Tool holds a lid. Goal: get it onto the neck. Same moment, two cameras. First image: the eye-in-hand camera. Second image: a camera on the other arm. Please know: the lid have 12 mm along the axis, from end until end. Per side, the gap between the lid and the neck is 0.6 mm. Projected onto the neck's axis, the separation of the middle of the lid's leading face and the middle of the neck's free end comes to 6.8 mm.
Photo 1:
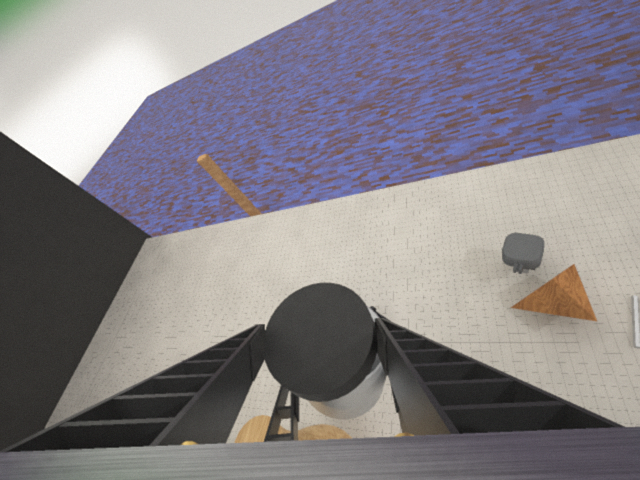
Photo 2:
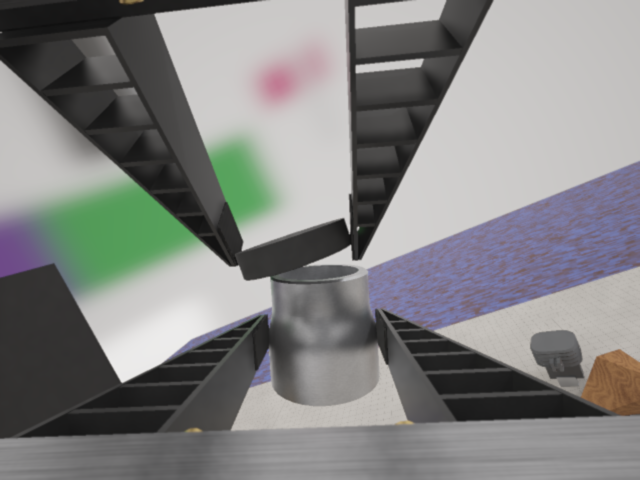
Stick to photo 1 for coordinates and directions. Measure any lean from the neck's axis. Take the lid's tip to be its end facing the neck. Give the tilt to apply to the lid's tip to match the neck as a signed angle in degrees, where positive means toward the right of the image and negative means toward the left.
-15°

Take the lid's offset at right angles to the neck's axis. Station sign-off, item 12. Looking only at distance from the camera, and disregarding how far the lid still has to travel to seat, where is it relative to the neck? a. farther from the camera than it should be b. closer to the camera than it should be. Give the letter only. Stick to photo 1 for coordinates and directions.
b

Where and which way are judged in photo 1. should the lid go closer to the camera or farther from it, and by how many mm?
farther from the camera, 5 mm

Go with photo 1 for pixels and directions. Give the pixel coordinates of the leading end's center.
(323, 342)

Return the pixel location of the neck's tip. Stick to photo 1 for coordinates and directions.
(340, 337)

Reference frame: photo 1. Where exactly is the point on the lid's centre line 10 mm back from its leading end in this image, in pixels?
(317, 334)

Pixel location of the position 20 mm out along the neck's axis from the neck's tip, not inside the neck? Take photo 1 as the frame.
(340, 318)

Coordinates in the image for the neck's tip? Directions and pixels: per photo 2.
(318, 271)

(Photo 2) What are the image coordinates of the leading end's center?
(298, 260)

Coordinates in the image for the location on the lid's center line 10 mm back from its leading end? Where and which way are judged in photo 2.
(291, 239)

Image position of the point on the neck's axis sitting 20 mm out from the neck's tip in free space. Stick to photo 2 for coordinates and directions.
(316, 230)

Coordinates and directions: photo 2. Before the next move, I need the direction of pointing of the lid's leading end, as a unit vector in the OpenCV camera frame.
[0.31, 0.95, 0.07]

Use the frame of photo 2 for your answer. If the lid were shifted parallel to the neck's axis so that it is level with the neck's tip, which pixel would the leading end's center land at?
(299, 274)

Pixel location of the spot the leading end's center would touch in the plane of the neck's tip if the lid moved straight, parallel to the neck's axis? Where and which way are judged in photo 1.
(324, 348)

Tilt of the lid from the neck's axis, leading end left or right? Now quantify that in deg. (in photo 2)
15 degrees right

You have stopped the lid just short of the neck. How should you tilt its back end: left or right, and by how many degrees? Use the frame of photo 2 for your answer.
Right, 15°
